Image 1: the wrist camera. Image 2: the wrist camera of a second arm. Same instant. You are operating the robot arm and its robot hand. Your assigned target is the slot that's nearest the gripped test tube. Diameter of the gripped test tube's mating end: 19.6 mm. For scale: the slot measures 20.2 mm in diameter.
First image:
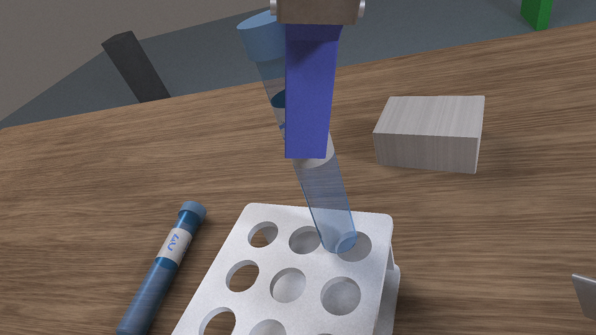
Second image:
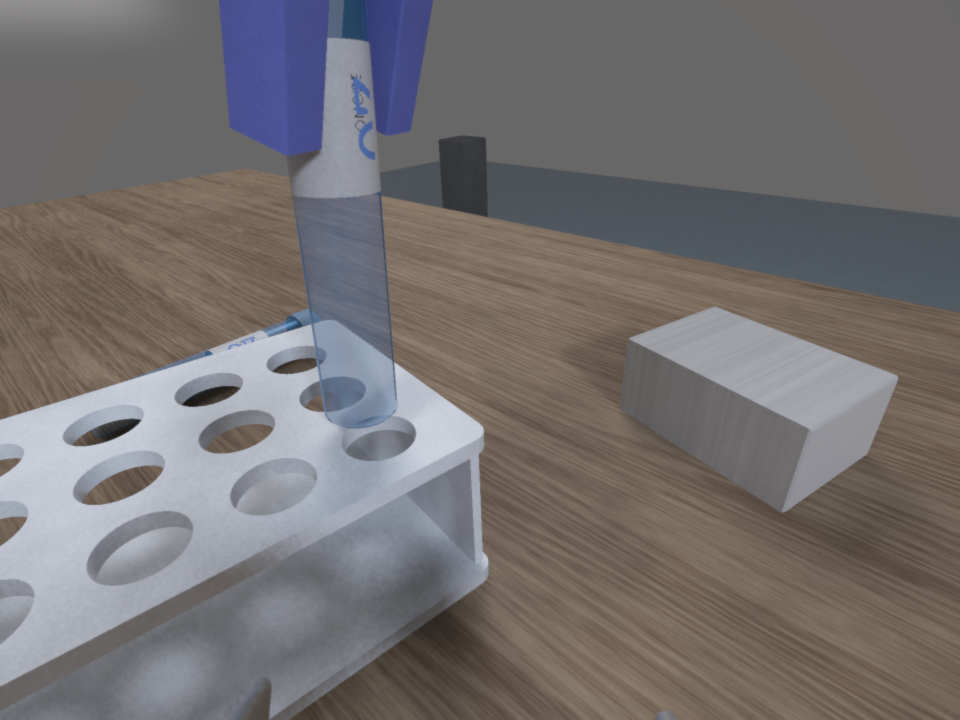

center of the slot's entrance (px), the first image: [353, 245]
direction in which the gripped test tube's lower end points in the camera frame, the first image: [0.28, 0.78, 0.57]
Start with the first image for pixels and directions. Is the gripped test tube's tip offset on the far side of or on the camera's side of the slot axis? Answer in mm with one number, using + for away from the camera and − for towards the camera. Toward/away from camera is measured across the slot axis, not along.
2.1
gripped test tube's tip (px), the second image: [361, 410]
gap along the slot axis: 5.7 mm
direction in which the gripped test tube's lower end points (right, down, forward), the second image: [0.00, 0.90, 0.44]
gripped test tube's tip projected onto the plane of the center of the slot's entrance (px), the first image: [341, 245]
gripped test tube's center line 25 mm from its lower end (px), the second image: [352, 326]
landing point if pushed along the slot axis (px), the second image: [364, 427]
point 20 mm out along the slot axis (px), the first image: [346, 222]
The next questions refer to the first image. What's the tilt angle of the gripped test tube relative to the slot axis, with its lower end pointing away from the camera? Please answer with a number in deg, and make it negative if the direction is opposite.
-4
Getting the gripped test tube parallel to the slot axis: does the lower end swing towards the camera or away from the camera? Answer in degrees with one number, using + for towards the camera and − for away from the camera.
-4
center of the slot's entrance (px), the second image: [379, 436]
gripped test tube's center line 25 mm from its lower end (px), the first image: [329, 207]
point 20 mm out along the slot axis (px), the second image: [369, 373]
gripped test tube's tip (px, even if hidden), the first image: [339, 239]
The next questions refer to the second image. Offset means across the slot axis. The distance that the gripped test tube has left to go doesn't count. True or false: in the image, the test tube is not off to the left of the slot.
False
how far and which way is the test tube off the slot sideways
3.4 mm left
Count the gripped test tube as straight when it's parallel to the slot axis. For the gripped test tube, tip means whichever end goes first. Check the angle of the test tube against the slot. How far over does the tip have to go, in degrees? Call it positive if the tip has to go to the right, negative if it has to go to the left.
+3°
